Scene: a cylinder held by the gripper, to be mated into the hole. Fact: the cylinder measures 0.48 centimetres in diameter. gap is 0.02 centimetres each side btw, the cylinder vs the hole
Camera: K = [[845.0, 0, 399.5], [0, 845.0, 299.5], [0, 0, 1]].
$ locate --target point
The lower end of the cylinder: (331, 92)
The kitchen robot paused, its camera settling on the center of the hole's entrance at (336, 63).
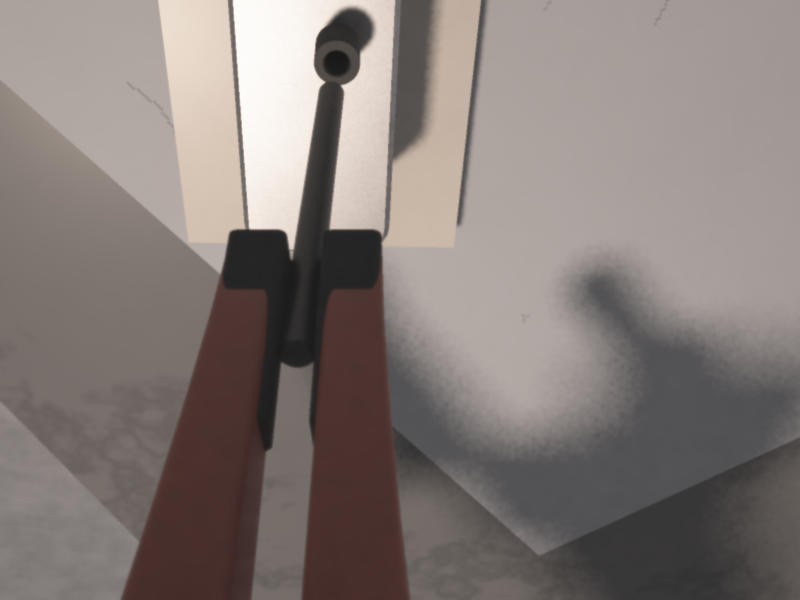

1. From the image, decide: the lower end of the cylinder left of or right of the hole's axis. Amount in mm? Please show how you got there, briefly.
Tip at (331, 92), hole at (336, 63)
Gap along the axis ≈ 20.6 mm
Pushed straight in, it lands at (333, 49)
Its miss has a component of 3.7 px left
Scale that way ≈ 4.87 px/mm
Offset = 3.7 / 4.87 = 0.8 mm
So: Left, 0.8 mm
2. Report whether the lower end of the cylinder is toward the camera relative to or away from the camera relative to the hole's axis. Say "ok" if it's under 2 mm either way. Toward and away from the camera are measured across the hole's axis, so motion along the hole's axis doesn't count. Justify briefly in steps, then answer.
Tip at (331, 92), hole at (336, 63)
Gap along the axis ≈ 20.6 mm
Pushed straight in, it lands at (333, 49)
Its miss has a component of 13.9 px toward the camera
Scale that way ≈ 4.67 px/mm
Offset = 13.9 / 4.67 = 3.0 mm
So: Toward
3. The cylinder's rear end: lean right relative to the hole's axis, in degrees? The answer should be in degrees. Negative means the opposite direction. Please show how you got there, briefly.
Tip at (331, 92)
50 mm back along its center line: (309, 255)
If it were straight, that would be at (323, 244)
The difference has a component of 12.8 px left
At about 7.17 px/mm, that's 12.8 / 7.17 = 1.8 mm
Its rear end leans asin(1.8 / 50) = 2° that way, so its tip points right
So: -2
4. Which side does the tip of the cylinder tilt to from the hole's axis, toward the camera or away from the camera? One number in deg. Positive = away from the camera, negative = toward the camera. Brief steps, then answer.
Tip at (331, 92)
50 mm back along its center line: (309, 255)
If it were straight, that would be at (323, 244)
The difference has a component of 12.4 px away from the camera
At about 5.86 px/mm, that's 12.4 / 5.86 = 2.1 mm
Its rear end leans asin(2.1 / 50) = 2° that way, so its tip points toward the camera
So: -2
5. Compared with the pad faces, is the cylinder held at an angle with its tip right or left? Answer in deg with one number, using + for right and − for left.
0
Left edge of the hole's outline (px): (324, 62)
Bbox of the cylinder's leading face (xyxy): [321, 82, 342, 101]
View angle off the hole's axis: 23 degrees
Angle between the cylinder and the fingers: 11 degrees
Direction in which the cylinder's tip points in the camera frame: [0.00, -0.65, 0.76]
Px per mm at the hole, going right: 4.8
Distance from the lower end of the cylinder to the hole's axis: 3.1 mm
